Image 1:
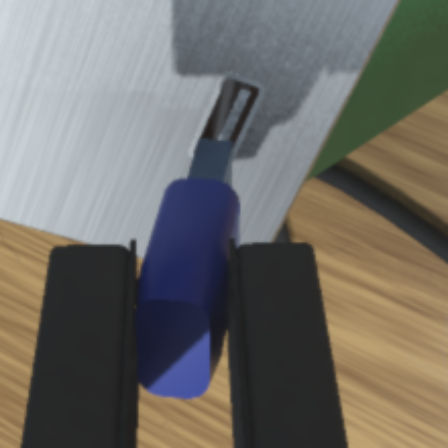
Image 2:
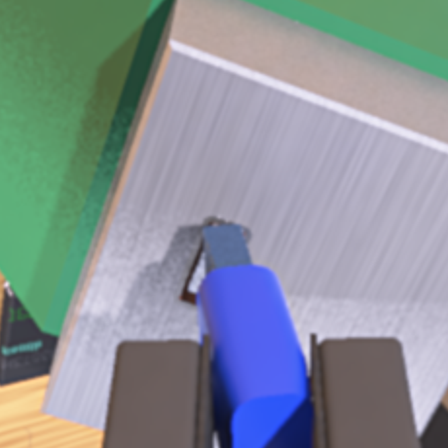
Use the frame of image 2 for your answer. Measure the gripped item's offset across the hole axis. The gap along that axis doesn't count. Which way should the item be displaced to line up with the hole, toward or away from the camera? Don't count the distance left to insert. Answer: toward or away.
away

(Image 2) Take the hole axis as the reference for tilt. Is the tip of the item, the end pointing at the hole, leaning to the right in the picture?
No

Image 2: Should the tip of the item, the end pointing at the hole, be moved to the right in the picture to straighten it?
Yes

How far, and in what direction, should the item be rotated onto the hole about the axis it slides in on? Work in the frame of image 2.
21 degrees clockwise

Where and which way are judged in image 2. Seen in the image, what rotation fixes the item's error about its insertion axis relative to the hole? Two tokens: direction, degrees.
clockwise 21

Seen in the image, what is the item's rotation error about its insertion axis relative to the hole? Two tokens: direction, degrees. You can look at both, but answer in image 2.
anticlockwise 21

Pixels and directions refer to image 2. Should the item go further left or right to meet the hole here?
left

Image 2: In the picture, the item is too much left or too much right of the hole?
Too much right
